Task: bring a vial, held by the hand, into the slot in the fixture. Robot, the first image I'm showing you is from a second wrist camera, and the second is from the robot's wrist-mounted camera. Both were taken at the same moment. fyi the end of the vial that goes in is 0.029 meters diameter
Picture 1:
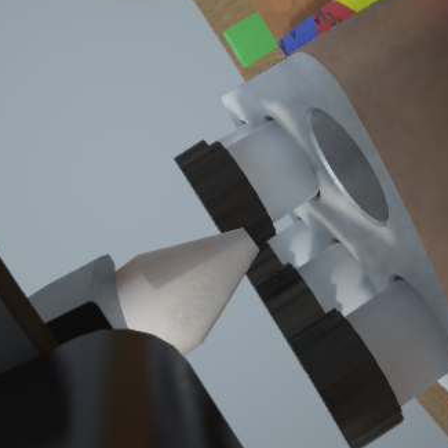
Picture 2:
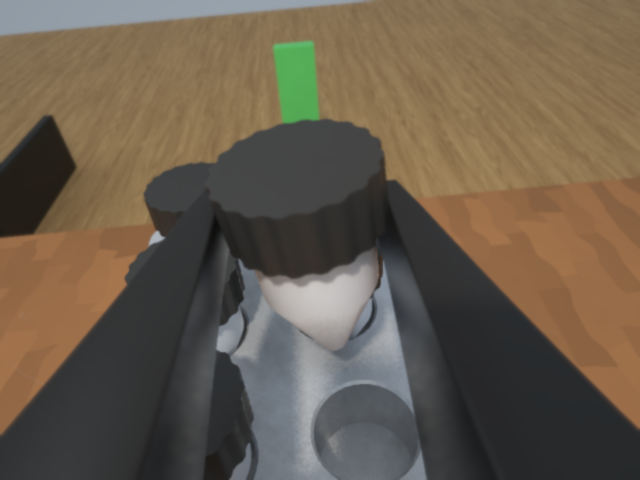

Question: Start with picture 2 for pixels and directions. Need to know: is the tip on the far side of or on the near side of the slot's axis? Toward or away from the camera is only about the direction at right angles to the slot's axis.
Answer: far side
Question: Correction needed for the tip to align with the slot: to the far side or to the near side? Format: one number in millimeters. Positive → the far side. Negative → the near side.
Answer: -12.3
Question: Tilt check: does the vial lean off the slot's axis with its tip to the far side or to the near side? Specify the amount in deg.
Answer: far side, 0.3°
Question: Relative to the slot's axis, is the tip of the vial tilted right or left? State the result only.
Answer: right
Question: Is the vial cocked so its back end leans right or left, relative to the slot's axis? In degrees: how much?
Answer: left, 5.5°
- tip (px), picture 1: (251, 238)
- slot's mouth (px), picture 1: (345, 167)
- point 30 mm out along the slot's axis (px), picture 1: (239, 237)
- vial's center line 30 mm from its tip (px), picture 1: (159, 306)
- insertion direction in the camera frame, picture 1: [0.84, -0.54, -0.10]
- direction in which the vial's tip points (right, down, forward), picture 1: [0.78, -0.61, -0.12]
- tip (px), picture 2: (334, 339)
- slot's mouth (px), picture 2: (365, 429)
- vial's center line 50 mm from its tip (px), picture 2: (301, 196)
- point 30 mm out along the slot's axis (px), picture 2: (365, 371)
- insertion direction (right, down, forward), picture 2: [0.07, 0.77, 0.64]
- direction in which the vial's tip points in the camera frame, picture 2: [0.17, 0.75, 0.63]
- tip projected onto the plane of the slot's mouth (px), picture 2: (338, 392)
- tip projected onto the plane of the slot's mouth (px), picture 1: (336, 182)
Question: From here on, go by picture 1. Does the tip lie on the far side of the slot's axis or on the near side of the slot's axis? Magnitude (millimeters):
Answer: far side, 14.6 mm
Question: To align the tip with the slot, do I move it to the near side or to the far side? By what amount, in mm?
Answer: near side, 14.6 mm
